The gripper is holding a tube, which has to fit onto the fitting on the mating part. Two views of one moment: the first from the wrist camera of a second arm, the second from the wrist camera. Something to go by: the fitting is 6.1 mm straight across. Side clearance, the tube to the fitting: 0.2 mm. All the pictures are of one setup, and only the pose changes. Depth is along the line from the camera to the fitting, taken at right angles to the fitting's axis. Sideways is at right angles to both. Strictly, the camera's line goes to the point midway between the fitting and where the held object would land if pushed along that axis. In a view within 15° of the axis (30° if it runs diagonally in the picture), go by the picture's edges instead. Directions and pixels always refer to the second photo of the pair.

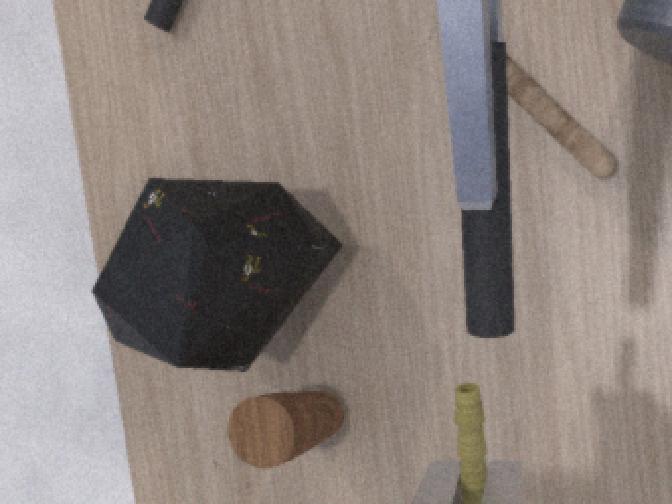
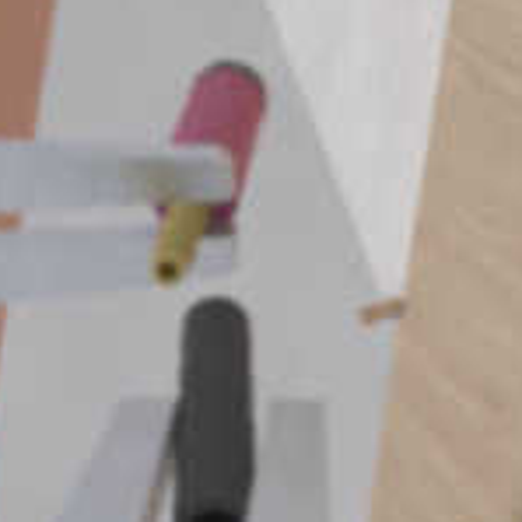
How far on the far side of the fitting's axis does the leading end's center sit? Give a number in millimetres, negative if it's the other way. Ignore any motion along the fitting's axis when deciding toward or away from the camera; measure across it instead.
1.6
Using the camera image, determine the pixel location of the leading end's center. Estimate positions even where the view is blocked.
(216, 326)
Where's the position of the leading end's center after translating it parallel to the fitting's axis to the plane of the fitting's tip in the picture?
(223, 300)

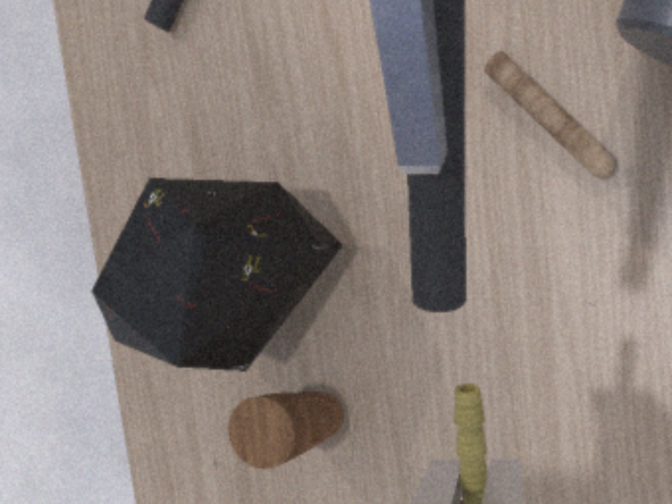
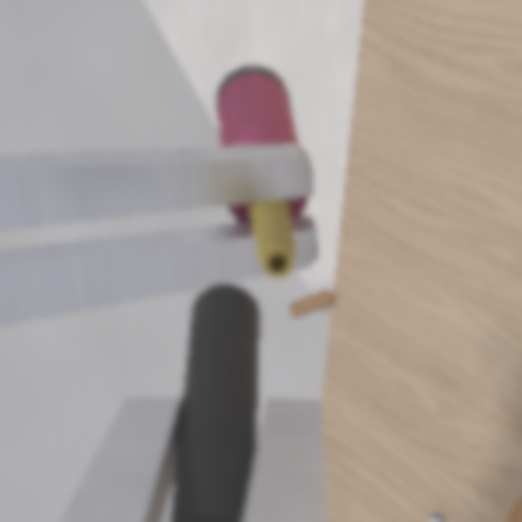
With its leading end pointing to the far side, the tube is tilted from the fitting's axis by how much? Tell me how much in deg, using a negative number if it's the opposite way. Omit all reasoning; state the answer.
-4
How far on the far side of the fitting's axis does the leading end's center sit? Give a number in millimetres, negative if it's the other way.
-2.7
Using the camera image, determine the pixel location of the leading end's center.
(225, 313)
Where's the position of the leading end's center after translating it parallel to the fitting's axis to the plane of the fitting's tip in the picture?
(221, 253)

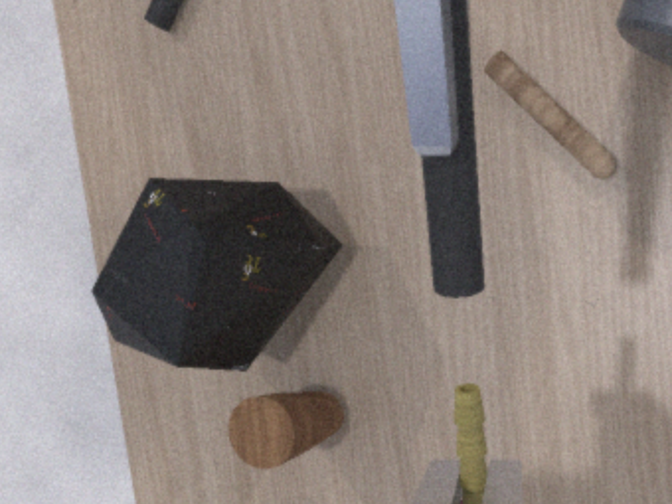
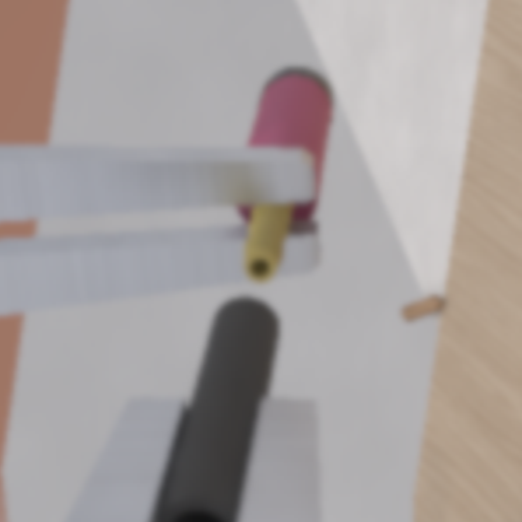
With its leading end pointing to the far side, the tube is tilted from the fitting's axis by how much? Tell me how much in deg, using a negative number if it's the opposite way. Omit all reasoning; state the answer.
0
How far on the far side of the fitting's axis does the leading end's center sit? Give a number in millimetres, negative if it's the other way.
0.0
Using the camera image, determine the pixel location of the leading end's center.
(246, 326)
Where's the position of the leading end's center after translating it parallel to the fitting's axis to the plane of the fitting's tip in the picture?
(260, 268)

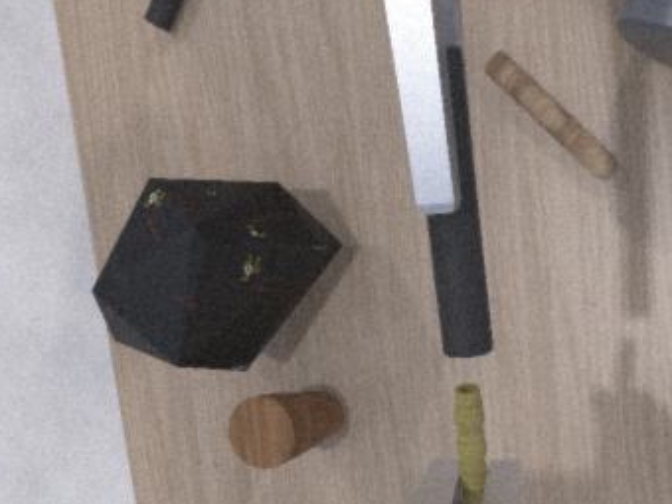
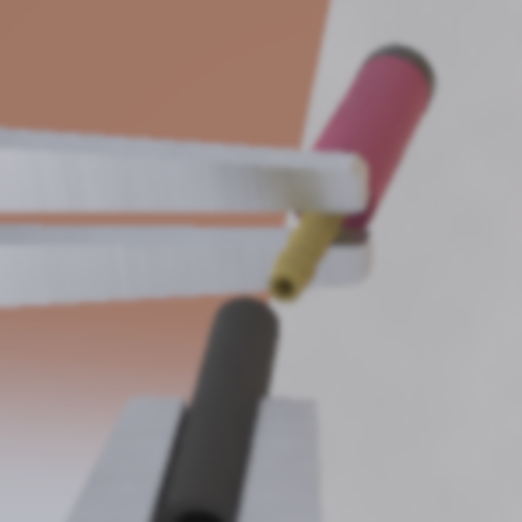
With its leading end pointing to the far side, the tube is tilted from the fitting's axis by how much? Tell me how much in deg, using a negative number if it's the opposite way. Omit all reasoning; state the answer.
9
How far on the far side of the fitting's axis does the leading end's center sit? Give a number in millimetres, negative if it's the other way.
2.6
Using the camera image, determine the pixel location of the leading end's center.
(246, 326)
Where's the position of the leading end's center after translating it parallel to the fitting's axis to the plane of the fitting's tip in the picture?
(264, 295)

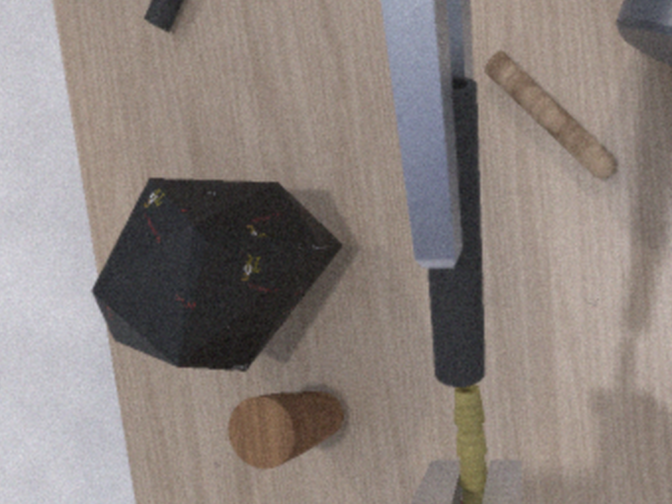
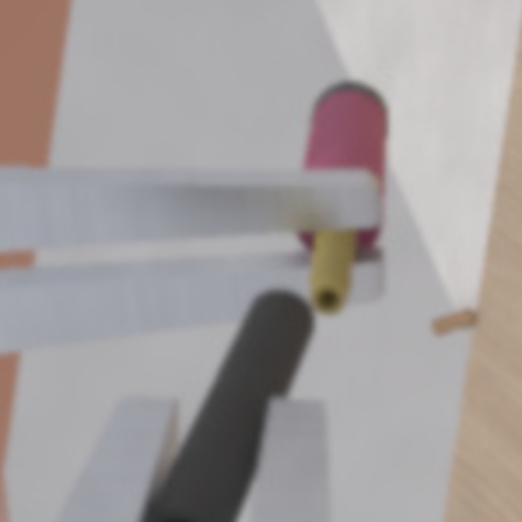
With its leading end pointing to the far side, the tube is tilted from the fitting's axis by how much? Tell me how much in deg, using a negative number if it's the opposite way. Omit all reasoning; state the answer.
-4
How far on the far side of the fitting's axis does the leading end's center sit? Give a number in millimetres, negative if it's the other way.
1.0
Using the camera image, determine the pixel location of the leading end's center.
(282, 318)
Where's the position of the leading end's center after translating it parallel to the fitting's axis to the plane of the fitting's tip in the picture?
(285, 300)
